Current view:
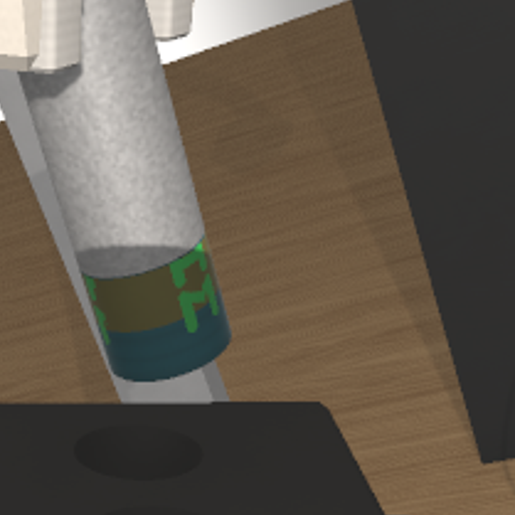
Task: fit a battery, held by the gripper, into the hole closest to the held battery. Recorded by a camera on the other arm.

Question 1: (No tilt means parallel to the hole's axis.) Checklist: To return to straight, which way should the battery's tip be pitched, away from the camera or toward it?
The tip should be pitched 6° toward the camera.
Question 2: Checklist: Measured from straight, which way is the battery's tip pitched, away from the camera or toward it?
The tip is pitched 6° away from the camera.
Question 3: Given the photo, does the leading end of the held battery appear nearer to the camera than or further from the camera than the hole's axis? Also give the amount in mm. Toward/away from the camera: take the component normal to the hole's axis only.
further, 2 mm
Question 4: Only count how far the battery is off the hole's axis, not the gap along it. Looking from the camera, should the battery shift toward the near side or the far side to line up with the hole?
Near side
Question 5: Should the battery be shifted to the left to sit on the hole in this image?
Yes
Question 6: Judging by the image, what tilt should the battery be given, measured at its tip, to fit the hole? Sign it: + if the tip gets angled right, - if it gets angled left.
-18°
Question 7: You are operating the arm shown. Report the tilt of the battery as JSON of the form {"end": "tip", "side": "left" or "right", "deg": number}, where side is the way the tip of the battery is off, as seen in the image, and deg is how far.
{"end": "tip", "side": "right", "deg": 18}
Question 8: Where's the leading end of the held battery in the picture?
[170, 352]
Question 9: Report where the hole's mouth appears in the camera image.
[138, 451]
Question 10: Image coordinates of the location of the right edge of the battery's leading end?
[232, 337]
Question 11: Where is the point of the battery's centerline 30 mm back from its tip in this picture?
[98, 100]
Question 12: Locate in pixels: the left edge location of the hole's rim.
[73, 448]
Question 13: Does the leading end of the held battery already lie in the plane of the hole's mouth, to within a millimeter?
no
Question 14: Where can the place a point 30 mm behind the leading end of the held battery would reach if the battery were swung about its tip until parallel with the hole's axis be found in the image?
[188, 82]
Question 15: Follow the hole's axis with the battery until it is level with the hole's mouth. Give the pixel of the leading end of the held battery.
[165, 446]
